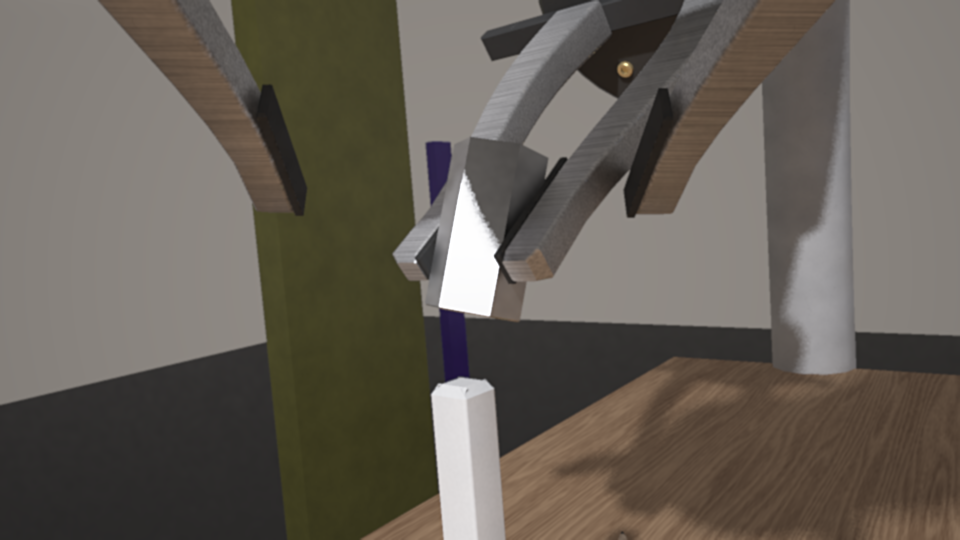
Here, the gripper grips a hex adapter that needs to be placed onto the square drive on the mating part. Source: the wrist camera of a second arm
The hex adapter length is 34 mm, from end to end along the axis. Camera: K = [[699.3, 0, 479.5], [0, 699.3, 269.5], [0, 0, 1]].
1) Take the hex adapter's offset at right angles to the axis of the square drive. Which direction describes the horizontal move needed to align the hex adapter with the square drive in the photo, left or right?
Left
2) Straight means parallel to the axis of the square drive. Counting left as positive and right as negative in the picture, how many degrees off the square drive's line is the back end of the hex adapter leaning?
-14.9°
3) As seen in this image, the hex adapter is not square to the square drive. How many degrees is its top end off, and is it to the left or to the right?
14.9 degrees, to the right
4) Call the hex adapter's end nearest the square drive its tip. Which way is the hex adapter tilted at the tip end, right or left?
Left
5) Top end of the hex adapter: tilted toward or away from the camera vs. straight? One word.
away
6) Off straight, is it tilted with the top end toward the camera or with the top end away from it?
Top away
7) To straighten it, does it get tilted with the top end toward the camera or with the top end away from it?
Top toward
